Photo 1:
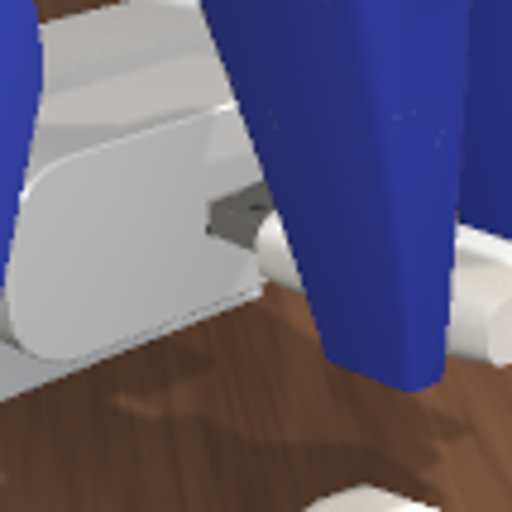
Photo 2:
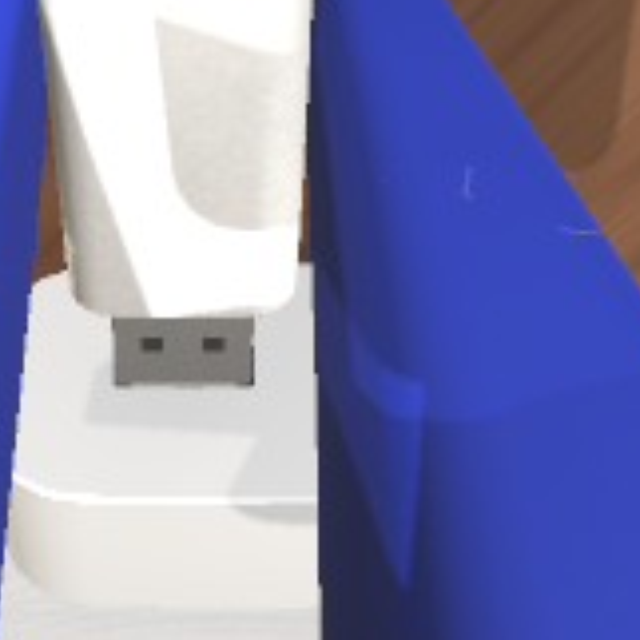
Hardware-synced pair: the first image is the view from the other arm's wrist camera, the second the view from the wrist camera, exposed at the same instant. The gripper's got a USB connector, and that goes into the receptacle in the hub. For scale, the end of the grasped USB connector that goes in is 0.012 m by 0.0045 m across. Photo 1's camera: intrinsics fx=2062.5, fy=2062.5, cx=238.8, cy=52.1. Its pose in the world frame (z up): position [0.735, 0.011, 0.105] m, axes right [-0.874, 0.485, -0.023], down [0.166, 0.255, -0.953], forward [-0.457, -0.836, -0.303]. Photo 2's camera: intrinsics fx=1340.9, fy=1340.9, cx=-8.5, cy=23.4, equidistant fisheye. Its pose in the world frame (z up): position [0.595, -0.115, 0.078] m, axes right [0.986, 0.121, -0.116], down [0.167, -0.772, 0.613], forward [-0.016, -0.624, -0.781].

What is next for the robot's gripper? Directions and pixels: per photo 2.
It's lined up and straight, so push it straight in.

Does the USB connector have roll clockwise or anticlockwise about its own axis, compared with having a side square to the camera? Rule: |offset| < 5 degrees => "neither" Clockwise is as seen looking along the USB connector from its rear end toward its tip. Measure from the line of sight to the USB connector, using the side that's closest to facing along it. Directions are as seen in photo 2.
neither

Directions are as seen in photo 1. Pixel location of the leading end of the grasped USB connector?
(243, 206)

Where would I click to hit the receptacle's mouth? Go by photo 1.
(242, 206)

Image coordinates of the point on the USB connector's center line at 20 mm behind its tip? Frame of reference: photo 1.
(352, 248)

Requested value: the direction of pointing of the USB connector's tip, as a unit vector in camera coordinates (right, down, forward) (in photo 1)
[-0.68, -0.21, 0.71]

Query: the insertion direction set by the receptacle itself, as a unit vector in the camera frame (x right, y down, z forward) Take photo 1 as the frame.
[-0.68, -0.21, 0.71]

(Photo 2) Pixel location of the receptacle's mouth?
(184, 365)

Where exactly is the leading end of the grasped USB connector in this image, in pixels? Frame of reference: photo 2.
(184, 364)

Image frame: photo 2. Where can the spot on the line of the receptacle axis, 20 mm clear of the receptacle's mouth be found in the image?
(181, 211)

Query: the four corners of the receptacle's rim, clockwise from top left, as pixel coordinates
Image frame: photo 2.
(115, 343), (254, 343), (254, 388), (112, 388)

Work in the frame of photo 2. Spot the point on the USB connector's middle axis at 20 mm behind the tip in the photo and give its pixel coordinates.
(181, 209)

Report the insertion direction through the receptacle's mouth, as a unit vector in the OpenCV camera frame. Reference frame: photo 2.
[0.11, 0.79, 0.60]

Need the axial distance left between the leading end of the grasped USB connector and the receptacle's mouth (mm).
0.2

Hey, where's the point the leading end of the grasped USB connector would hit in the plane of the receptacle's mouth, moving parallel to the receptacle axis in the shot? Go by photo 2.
(184, 365)

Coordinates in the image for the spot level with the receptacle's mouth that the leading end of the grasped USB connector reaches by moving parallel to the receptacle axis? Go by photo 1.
(242, 206)
